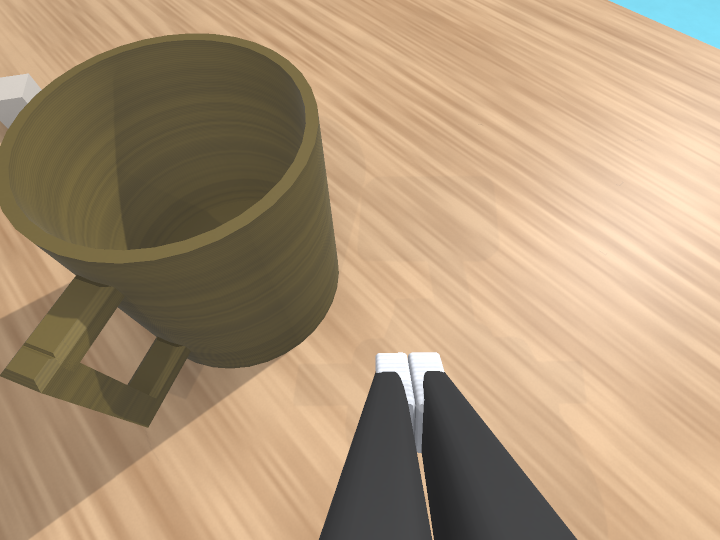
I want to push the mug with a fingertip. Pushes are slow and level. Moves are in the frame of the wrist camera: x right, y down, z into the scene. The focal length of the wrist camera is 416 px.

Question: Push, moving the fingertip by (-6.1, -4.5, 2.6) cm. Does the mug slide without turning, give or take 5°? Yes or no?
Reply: Yes

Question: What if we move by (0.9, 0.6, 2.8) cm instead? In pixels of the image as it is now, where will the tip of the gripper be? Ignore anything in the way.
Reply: (425, 371)

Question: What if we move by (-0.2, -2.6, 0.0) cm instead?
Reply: (399, 274)

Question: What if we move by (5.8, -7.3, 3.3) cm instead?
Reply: (567, 134)

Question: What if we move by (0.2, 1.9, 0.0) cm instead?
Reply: (415, 450)
